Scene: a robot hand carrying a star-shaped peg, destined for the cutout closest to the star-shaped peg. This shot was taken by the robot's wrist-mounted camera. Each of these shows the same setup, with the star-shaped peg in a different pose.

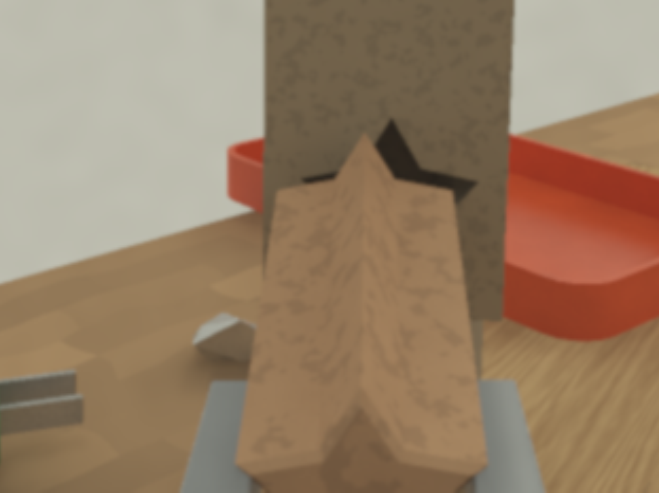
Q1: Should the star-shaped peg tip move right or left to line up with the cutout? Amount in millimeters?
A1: right, 4 mm
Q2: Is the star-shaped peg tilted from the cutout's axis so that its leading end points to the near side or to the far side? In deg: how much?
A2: near side, 8°
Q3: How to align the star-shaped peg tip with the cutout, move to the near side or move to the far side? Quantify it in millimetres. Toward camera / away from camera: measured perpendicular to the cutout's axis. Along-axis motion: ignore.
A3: 0 mm
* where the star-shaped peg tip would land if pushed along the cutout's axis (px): (364, 206)

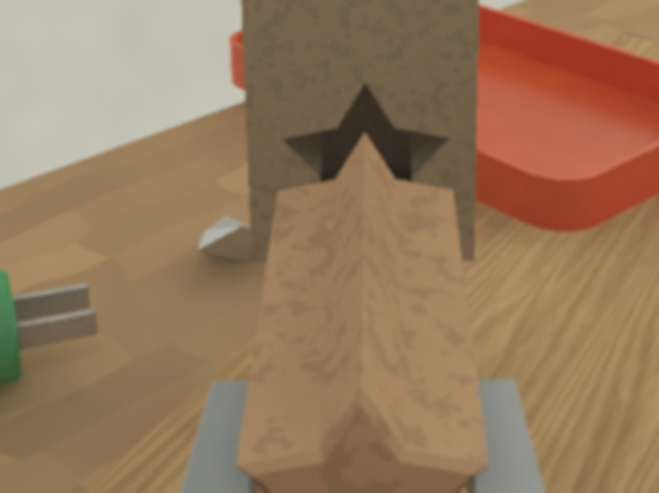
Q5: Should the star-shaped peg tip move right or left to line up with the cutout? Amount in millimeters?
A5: 0 mm
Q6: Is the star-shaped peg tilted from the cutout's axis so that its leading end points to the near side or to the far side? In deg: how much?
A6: 0°
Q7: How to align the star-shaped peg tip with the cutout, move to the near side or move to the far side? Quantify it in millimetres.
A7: 0 mm
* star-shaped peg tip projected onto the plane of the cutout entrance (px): (366, 163)

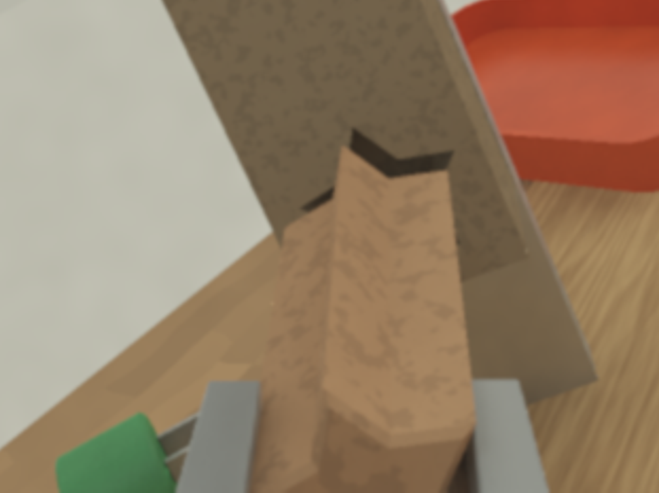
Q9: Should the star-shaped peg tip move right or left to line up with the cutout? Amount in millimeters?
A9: right, 2 mm
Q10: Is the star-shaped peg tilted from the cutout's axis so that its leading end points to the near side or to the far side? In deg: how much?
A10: 0°
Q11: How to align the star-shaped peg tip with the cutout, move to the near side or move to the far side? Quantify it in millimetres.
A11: far side, 5 mm
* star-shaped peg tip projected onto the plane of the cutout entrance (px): (376, 178)

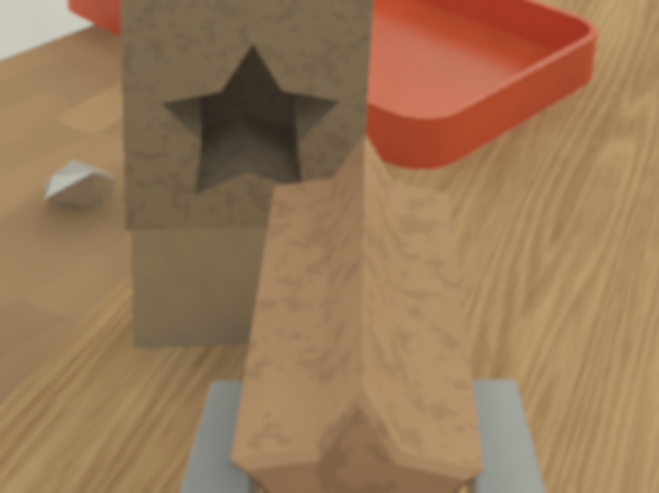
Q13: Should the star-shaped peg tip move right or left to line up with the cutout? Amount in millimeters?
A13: left, 17 mm
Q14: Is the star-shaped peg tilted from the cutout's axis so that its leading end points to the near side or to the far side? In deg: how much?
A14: far side, 6°
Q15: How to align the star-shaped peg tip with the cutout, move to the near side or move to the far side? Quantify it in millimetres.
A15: near side, 14 mm
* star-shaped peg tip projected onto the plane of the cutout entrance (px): (351, 174)

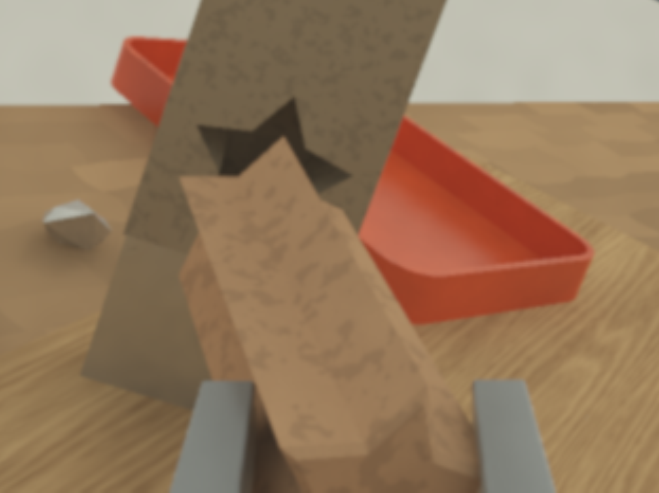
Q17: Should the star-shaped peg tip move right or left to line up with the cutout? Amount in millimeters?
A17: right, 1 mm
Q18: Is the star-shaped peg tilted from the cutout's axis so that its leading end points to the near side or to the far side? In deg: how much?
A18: near side, 2°
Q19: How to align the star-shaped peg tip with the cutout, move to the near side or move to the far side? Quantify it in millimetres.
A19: far side, 2 mm
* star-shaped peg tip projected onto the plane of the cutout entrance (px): (262, 164)

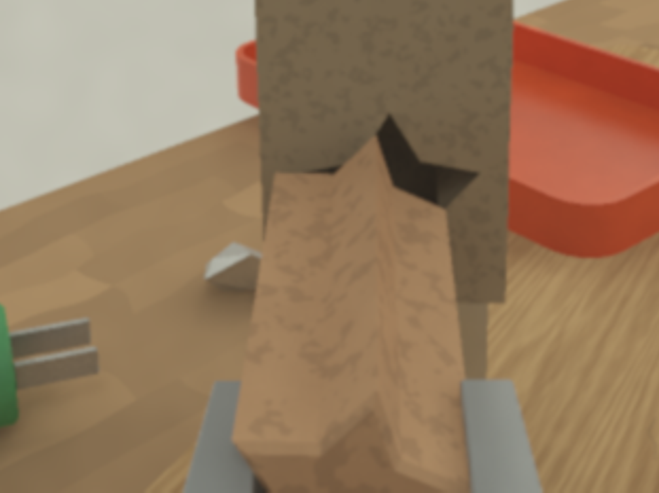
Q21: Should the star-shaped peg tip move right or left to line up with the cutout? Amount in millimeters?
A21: right, 6 mm
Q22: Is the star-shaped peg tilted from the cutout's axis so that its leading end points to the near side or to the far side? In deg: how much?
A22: 0°
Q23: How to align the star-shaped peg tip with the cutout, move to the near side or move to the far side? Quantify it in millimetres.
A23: near side, 2 mm
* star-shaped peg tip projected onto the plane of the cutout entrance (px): (354, 208)

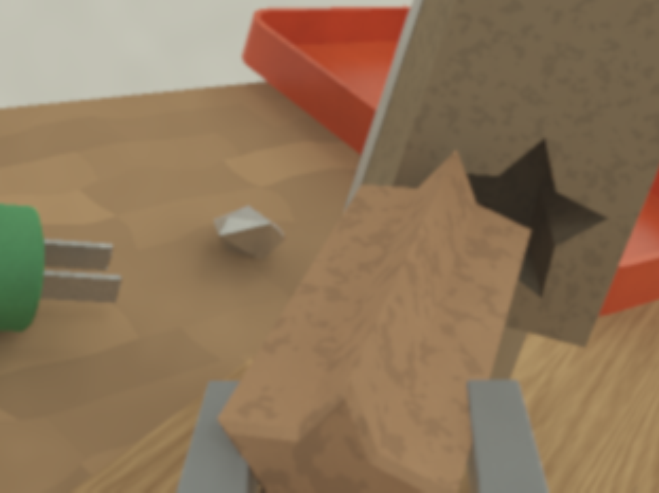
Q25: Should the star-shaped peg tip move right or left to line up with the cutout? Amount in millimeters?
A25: right, 13 mm
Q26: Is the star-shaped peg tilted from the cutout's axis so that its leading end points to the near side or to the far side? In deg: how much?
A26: far side, 5°
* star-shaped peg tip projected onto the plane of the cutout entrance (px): (439, 220)

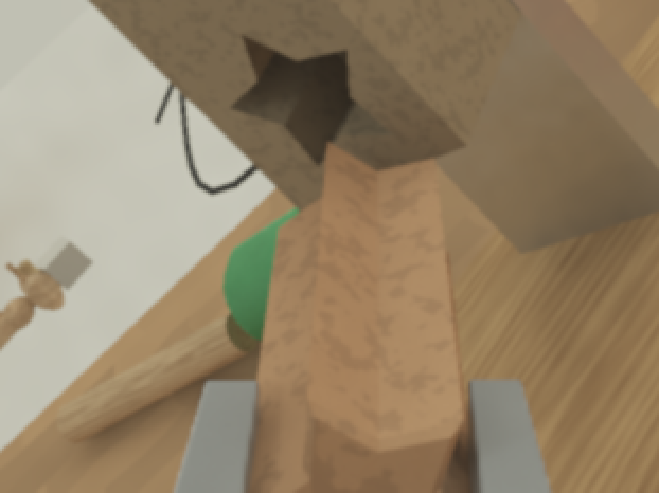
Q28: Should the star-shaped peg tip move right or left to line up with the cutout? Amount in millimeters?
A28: left, 19 mm
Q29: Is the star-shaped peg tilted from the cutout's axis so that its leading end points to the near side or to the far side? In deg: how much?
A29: far side, 28°
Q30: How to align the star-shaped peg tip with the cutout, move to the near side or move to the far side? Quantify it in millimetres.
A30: near side, 10 mm
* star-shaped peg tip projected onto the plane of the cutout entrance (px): (384, 179)
